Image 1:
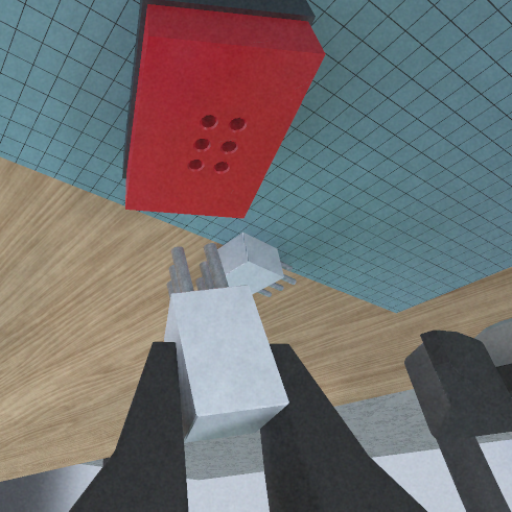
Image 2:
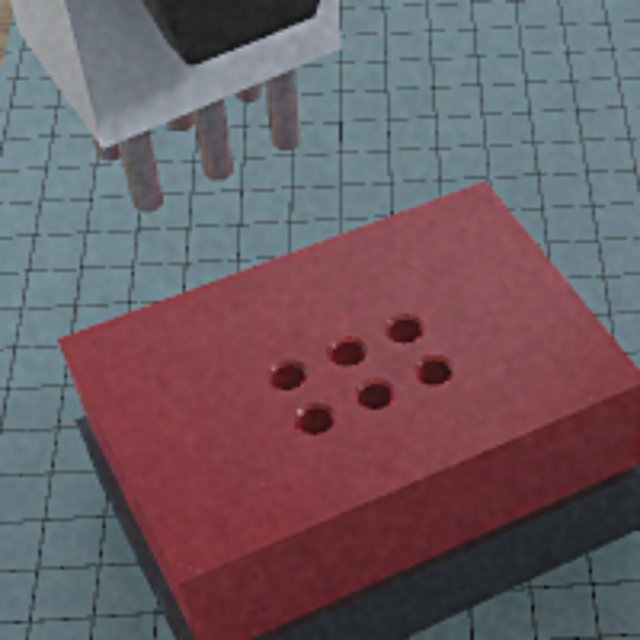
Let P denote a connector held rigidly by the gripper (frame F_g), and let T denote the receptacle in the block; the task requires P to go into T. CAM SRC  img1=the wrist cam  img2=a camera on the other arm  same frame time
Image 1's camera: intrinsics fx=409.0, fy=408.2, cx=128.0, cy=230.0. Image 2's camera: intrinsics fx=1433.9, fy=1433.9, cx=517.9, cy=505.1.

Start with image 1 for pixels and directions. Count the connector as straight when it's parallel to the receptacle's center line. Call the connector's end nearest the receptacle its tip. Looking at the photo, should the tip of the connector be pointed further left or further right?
It should be pointed further right.

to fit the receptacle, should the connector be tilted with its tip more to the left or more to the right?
right

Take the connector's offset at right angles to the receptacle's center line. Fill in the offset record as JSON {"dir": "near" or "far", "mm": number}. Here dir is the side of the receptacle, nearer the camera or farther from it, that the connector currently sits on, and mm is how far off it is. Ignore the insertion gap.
{"dir": "far", "mm": 8.7}

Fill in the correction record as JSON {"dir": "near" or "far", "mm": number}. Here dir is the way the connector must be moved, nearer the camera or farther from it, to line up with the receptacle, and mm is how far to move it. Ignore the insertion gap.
{"dir": "near", "mm": 8.7}

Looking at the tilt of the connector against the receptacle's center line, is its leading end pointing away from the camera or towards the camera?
towards

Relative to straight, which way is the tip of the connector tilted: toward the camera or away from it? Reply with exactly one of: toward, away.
toward

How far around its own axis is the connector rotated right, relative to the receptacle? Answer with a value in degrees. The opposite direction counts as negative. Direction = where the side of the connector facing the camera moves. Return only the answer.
-6

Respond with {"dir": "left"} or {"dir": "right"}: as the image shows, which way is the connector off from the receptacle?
{"dir": "left"}

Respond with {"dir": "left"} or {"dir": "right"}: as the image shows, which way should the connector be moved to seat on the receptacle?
{"dir": "right"}

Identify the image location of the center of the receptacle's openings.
(215, 146)

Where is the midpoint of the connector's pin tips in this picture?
(189, 266)

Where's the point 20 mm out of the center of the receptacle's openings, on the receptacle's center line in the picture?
(224, 197)

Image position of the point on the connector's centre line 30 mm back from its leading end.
(219, 383)

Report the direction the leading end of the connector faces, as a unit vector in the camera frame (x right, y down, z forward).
[-0.12, -0.79, 0.60]

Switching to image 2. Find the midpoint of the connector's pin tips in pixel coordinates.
(199, 144)

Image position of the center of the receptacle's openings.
(361, 372)

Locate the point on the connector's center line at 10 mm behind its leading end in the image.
(186, 72)

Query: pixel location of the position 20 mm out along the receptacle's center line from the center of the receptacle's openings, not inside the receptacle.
(345, 252)

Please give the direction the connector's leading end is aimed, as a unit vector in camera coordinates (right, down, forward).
[-0.07, 0.49, 0.87]

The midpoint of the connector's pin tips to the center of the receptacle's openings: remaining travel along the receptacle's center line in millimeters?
34.3 mm

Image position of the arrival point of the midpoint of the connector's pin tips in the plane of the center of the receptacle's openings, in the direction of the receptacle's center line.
(249, 367)

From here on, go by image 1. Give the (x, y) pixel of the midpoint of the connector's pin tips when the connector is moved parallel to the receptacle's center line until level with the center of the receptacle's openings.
(181, 173)

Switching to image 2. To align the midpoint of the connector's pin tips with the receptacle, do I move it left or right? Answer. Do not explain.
right

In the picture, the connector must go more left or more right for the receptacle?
More right
